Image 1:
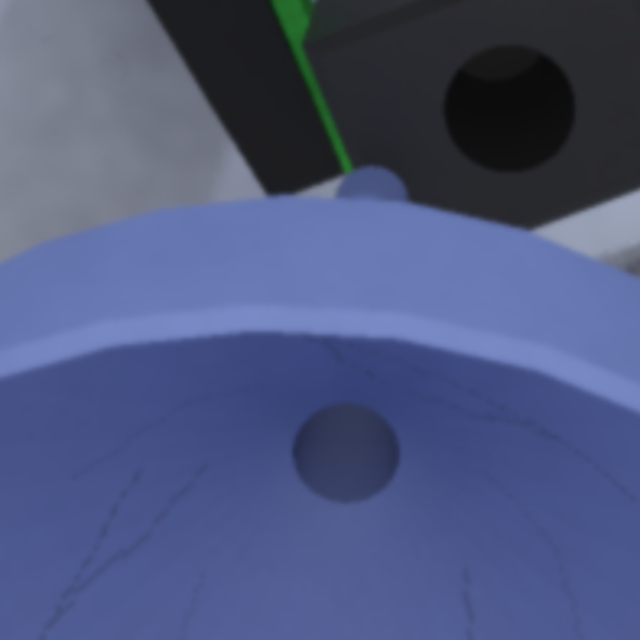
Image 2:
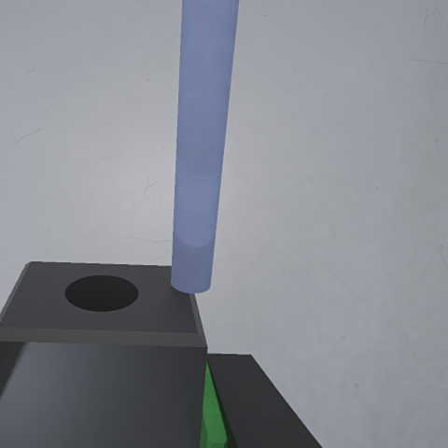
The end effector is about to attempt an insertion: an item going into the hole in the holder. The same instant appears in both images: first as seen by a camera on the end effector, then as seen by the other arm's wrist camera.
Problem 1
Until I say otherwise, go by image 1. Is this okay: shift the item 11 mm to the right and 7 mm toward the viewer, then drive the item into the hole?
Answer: Yes. It's already straight, so go ahead.
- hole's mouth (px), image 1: (509, 109)
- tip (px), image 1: (371, 201)
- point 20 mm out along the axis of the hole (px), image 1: (524, 186)
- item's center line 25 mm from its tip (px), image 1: (359, 322)
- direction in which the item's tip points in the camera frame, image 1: [-0.01, -0.17, 0.99]
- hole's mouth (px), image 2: (101, 292)
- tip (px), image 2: (190, 283)
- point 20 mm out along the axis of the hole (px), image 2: (104, 158)
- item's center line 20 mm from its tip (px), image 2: (199, 155)
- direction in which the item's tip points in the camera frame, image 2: [-0.04, 0.97, 0.23]
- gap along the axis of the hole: 0 mm
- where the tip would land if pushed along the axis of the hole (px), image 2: (190, 284)
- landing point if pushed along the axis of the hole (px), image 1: (371, 201)

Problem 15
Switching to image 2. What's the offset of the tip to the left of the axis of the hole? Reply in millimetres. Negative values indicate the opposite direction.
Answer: -13

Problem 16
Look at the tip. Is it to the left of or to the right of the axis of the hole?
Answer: right
